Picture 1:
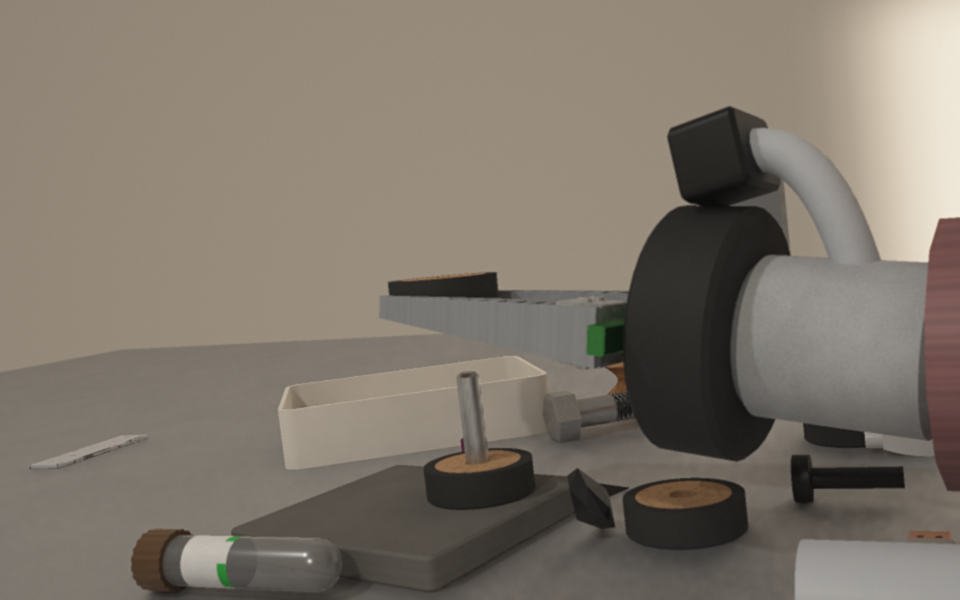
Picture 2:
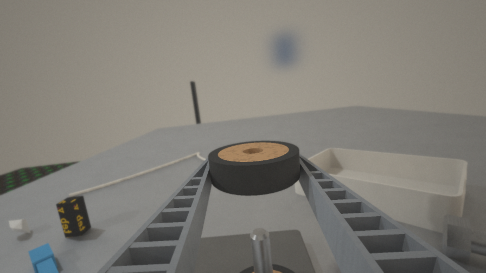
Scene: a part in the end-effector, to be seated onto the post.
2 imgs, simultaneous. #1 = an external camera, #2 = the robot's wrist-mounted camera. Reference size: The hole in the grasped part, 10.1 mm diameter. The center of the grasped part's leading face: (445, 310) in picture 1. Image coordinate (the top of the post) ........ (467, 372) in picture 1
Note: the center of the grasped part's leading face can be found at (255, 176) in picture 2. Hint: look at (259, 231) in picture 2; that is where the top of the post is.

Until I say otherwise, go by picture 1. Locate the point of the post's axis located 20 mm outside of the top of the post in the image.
(461, 322)

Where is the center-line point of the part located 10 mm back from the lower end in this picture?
(443, 285)

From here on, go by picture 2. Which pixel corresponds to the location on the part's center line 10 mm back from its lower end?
(253, 157)

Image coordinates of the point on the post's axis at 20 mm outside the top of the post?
(255, 193)

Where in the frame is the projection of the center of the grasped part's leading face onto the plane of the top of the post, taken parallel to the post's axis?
(260, 222)

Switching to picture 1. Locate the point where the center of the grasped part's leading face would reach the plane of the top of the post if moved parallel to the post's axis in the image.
(452, 371)

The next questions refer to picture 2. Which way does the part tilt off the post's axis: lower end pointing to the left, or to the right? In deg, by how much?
Left, 1.4°

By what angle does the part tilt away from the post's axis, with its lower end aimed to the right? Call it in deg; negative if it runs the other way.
-1.4

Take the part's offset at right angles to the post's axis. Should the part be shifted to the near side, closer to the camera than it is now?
Yes

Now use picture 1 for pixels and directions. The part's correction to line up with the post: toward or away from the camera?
Toward

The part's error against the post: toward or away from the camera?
Away
